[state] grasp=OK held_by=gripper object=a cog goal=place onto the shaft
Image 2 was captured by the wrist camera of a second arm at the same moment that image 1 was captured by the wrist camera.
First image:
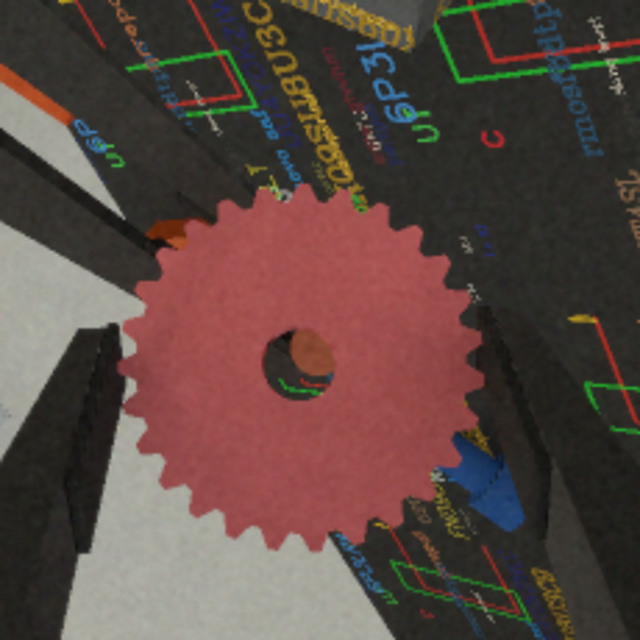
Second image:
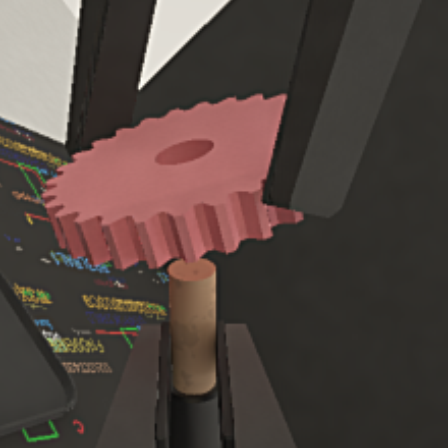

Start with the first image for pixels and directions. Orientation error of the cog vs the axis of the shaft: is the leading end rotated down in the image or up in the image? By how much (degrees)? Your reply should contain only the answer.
Down, 10°
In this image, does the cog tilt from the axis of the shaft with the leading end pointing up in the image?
No
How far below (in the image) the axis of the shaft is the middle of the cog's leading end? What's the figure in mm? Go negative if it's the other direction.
0.5
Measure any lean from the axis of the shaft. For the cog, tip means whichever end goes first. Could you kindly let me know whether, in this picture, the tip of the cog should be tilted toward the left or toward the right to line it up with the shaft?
The tip should be tilted toward the right.
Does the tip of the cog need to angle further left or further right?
Further right
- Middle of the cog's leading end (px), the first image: (299, 365)
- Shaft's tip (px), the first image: (317, 348)
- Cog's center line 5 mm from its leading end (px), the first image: (299, 363)
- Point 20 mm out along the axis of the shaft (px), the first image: (297, 367)
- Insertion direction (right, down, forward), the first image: [0.22, -0.01, 0.98]
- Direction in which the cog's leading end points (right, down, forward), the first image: [0.07, 0.16, 0.98]
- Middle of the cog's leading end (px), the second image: (195, 192)
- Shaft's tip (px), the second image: (191, 269)
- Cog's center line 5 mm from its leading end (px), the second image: (187, 164)
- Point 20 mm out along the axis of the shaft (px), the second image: (190, 159)
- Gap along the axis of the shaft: 14.4 mm
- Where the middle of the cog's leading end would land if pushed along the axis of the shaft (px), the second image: (196, 269)
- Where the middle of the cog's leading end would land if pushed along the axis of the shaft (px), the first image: (313, 351)
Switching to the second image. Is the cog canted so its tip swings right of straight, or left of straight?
Right
